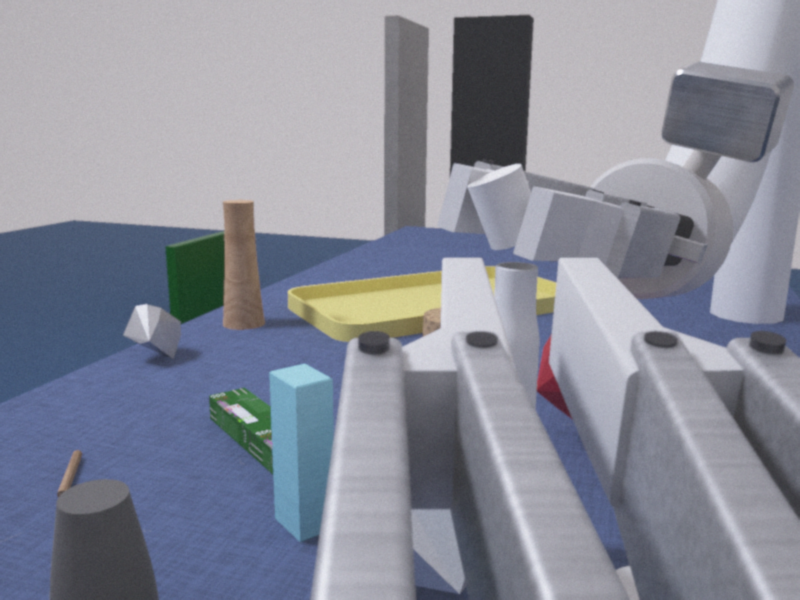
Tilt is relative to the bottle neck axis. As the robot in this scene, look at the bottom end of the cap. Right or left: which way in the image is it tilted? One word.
right
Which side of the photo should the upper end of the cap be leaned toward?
The right.
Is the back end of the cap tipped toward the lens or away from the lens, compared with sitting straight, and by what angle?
Toward the lens, 5°
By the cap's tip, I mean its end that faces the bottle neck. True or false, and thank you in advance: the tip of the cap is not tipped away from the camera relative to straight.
False
